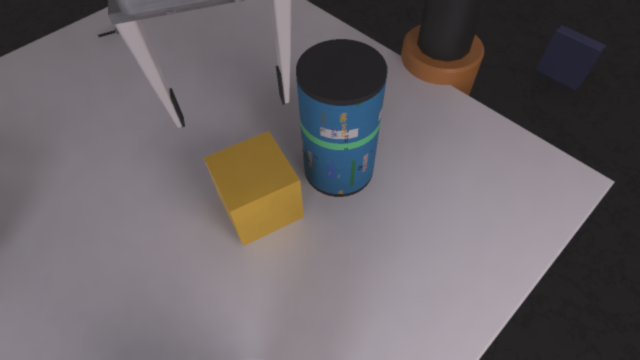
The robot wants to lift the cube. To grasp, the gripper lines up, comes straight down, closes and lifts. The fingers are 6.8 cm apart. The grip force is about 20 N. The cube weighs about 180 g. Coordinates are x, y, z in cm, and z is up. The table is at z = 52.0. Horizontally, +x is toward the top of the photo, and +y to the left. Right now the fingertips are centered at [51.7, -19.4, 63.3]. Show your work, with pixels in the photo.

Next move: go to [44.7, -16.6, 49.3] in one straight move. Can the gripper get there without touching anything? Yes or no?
Path of the gripper's tip: [233, 111] to [222, 281]
Height above the table: 11.3 cm to -2.7 cm
After 6.3 cm, a finger hits the cube at [274, 181].
Answer: No
